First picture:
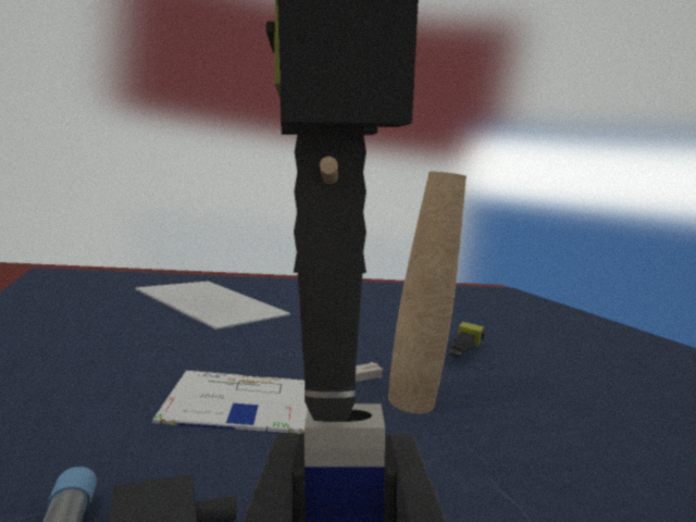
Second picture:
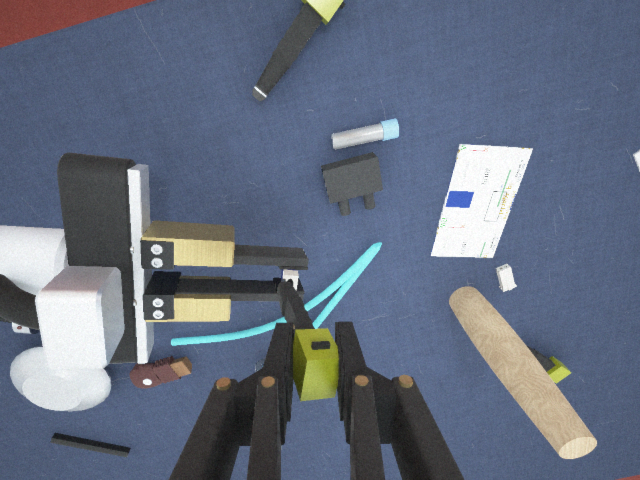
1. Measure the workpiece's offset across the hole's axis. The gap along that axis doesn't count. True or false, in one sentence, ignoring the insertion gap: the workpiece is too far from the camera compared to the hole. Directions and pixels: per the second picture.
False, it is not too far from the camera.

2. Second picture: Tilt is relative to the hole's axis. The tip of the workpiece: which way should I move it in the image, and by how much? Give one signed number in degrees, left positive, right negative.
-11°

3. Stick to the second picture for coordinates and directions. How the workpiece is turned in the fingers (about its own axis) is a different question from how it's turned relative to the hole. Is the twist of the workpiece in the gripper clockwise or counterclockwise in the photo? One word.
clockwise

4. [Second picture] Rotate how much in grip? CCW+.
+9°

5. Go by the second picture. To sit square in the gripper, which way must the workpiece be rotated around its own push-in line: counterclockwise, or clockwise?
It must be rotated counterclockwise, by 9 degrees.

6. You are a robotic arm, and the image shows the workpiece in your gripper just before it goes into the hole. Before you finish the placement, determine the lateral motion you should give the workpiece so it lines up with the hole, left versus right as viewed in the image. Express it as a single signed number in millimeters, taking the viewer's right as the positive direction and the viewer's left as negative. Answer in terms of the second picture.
+4 mm

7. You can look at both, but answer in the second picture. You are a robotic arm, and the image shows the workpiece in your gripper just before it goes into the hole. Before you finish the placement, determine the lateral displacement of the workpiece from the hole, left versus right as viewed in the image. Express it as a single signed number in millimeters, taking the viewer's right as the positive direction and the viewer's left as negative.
-4 mm
